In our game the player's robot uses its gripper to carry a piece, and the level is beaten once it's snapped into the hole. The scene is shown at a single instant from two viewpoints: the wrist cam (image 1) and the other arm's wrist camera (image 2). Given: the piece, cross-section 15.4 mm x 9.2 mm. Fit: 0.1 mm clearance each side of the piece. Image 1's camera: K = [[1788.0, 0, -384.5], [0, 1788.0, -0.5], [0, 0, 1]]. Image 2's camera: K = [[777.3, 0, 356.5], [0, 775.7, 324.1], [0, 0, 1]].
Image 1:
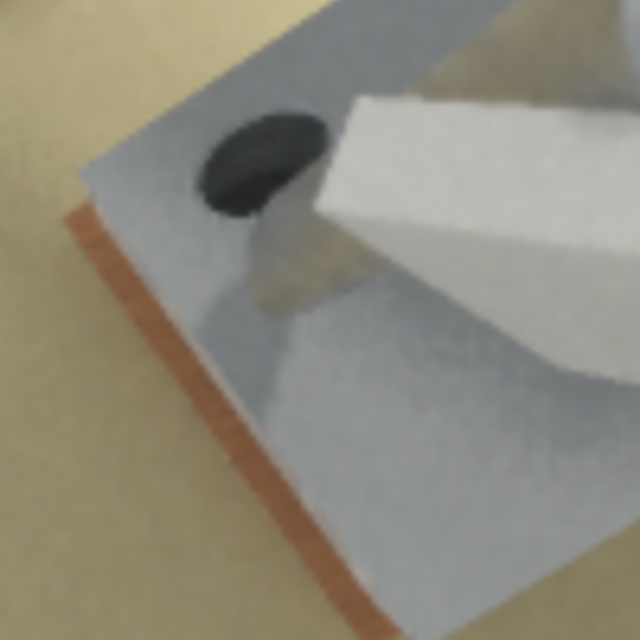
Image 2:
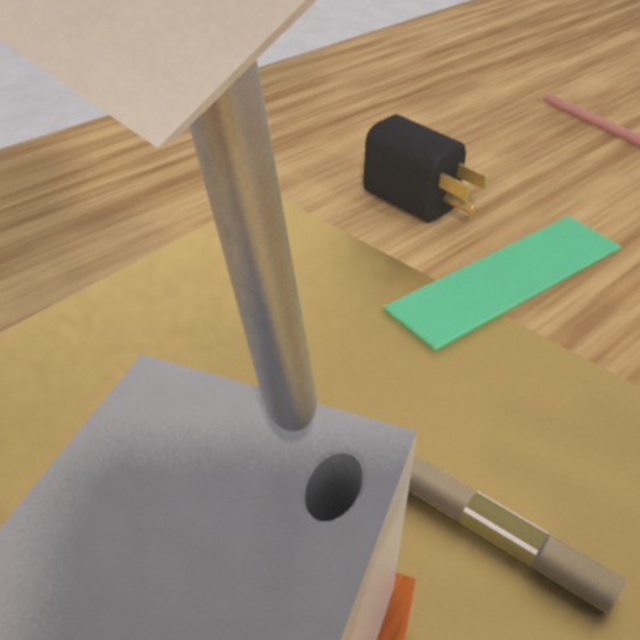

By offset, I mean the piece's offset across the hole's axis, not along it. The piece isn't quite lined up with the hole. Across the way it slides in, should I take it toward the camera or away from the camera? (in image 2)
toward

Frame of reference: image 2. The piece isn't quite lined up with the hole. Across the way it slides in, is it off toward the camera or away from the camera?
away

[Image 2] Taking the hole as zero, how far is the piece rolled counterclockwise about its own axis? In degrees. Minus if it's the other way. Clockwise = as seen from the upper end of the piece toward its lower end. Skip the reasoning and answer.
33

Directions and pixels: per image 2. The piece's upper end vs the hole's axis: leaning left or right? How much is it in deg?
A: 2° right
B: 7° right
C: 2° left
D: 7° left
D

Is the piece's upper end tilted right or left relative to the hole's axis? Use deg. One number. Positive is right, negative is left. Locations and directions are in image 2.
-7

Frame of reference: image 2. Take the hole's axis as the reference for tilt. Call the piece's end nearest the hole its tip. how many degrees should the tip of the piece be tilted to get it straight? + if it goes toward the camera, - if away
+8°

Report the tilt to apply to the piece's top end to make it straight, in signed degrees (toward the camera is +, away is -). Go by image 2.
-8°
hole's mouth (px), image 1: (264, 162)
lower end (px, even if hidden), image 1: (294, 249)
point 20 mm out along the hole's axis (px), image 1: (270, 133)
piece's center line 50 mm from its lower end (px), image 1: (446, 154)
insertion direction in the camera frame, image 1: [0.31, 0.23, 0.92]
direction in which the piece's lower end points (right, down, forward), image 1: [0.13, 0.28, 0.95]
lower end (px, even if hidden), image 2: (289, 398)
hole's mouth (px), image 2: (334, 483)
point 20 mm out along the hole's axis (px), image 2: (338, 406)
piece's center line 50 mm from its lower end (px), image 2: (238, 165)
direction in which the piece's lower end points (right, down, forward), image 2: [0.06, 0.65, 0.76]
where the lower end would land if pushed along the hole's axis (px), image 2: (290, 449)
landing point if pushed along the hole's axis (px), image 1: (289, 262)
